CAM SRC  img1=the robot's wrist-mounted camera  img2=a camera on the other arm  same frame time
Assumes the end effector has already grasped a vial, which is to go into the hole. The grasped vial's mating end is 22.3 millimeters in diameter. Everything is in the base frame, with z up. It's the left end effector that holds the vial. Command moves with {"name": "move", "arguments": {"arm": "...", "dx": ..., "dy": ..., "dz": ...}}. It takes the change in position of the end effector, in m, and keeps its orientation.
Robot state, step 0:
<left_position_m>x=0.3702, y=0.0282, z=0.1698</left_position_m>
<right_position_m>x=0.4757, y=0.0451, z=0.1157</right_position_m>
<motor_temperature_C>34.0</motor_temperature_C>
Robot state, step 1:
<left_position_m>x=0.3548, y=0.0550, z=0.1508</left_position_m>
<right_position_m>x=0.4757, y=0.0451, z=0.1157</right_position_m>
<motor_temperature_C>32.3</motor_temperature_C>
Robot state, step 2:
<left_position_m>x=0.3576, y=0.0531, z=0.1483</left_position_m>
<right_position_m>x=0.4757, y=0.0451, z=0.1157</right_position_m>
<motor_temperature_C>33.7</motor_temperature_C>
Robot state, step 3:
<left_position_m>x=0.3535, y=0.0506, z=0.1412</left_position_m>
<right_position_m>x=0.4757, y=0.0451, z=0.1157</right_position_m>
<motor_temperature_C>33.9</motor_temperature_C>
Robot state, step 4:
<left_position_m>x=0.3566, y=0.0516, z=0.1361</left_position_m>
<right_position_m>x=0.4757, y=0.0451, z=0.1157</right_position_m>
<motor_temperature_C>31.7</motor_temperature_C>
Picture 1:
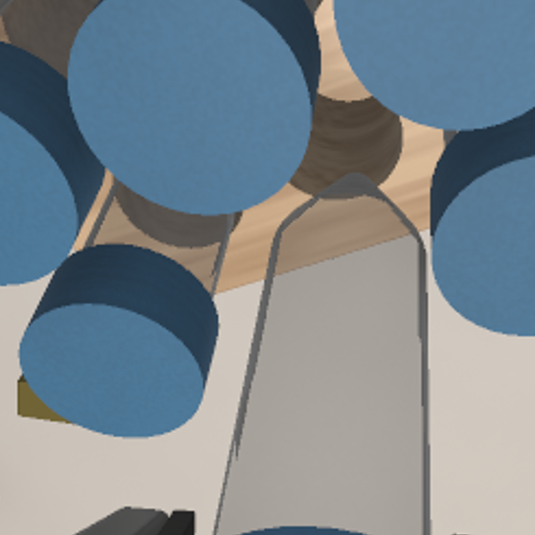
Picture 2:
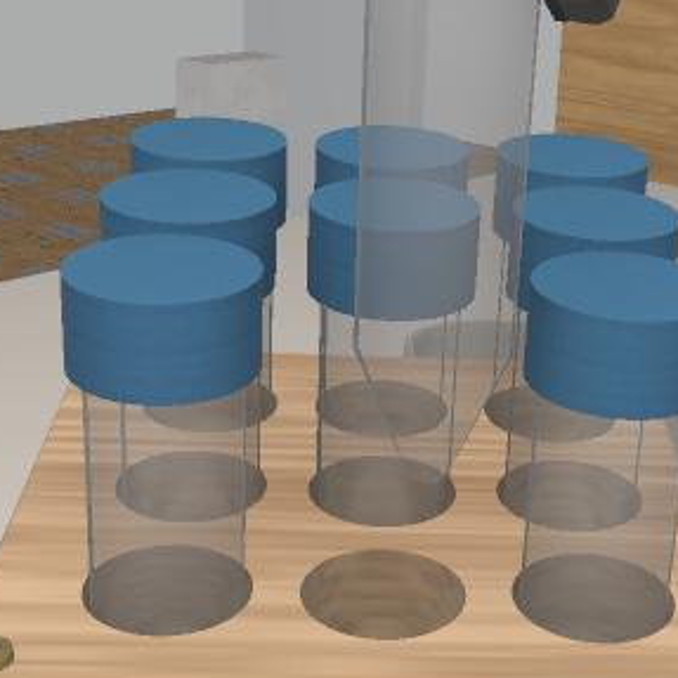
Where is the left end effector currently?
x=0.3566, y=0.0516, z=0.1361
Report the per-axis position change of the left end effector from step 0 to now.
x=-0.0136, y=0.0234, z=-0.0337
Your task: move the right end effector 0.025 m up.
{"name": "move", "arguments": {"arm": "right", "dx": 0.0000, "dy": 0.0000, "dz": 0.0250}}
